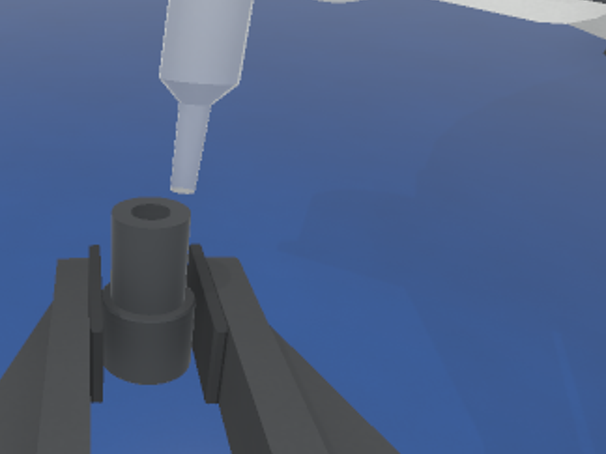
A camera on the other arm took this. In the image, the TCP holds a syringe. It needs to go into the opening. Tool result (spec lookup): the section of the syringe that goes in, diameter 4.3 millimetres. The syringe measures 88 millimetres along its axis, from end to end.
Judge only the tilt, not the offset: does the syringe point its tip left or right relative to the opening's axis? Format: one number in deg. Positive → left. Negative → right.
5
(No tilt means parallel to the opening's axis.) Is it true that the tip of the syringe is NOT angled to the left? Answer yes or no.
no
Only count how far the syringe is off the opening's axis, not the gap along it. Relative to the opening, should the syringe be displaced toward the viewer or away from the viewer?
Toward the viewer
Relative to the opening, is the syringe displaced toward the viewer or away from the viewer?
Away from the viewer
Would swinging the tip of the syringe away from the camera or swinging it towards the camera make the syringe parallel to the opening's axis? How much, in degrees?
away, 8°
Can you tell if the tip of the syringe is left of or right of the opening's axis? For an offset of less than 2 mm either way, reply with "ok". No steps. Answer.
right
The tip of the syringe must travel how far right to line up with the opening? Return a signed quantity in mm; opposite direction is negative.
-4
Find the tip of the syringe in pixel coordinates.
(182, 190)
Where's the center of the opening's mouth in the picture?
(150, 211)
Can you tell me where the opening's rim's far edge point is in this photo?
(151, 203)
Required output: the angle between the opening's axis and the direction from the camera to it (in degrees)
66°
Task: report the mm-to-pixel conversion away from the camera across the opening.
3.0
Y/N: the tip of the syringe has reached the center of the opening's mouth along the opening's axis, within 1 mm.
yes
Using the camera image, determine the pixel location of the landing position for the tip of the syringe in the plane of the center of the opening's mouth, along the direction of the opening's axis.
(182, 193)
